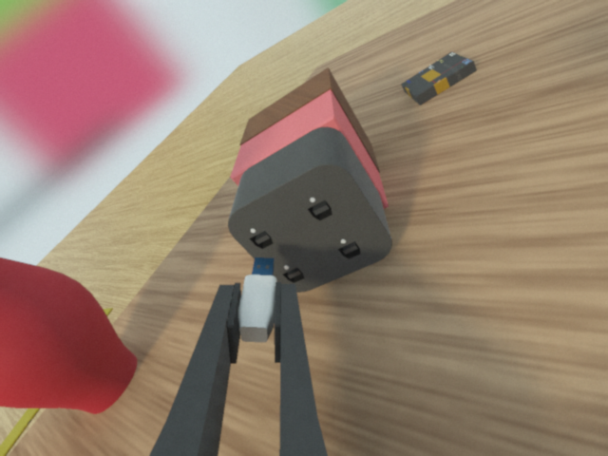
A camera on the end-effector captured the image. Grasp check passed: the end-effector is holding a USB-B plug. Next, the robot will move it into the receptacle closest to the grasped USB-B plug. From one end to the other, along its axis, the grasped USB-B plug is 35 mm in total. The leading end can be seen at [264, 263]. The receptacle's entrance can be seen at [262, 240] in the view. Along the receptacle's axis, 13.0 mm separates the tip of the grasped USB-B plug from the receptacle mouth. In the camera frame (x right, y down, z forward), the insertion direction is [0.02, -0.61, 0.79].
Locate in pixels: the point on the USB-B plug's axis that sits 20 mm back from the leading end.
[259, 300]
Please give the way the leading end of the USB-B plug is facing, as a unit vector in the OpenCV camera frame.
[0.02, -0.62, 0.78]
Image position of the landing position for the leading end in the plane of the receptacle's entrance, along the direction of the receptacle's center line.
[267, 243]
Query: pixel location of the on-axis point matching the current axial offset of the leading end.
[259, 260]
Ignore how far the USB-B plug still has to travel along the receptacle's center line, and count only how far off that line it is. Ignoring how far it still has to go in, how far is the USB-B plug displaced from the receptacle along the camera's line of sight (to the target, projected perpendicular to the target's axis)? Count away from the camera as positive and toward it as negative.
+1.2 mm
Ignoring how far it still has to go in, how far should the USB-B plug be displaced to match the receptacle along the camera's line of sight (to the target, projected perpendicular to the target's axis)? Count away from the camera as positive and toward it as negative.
-1.2 mm
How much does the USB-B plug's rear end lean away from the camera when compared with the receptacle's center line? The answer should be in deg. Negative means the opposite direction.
0
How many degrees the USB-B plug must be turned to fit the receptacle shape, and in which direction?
35° counterclockwise
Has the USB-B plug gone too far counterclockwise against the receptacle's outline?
No
